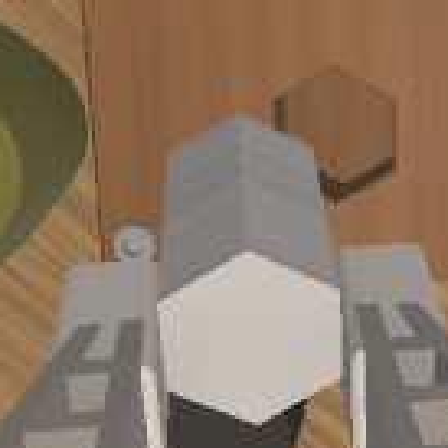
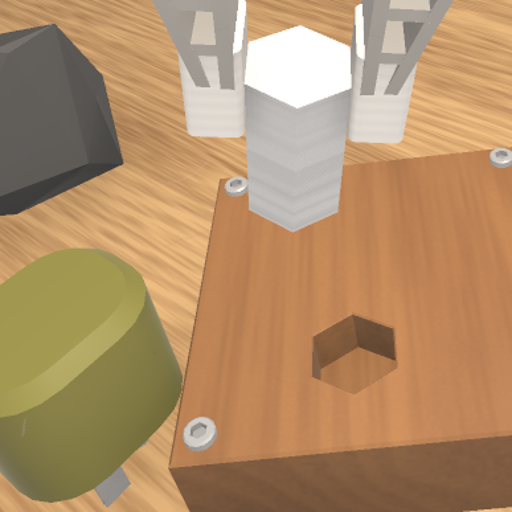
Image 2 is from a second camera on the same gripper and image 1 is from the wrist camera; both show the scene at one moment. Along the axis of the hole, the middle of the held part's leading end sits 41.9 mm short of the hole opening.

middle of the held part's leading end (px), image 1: [242, 188]
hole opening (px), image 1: [334, 136]
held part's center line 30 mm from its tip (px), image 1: [252, 340]
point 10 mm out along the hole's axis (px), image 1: [326, 151]
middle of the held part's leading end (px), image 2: [294, 190]
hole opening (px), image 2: [353, 351]
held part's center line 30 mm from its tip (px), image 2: [298, 65]
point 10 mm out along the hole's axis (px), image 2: [347, 319]
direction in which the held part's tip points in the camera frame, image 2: [-0.09, 0.67, 0.74]
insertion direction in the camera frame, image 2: [0.11, 0.79, 0.60]
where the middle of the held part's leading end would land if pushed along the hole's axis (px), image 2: [327, 341]
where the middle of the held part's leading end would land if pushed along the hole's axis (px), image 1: [296, 115]

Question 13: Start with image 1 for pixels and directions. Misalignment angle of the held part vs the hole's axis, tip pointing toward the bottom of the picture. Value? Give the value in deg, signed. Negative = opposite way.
-11

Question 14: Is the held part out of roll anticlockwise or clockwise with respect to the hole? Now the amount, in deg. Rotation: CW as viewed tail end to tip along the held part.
0°

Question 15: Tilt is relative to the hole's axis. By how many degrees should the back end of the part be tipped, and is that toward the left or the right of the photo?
11°, toward the left.

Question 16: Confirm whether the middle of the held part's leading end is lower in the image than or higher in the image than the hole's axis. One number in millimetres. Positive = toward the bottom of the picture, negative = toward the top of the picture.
-2.9

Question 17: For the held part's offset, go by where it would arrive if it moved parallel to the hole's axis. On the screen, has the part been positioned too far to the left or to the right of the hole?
It has been positioned too far to the left.

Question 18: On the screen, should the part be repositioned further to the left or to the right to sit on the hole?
It should be repositioned further to the right.
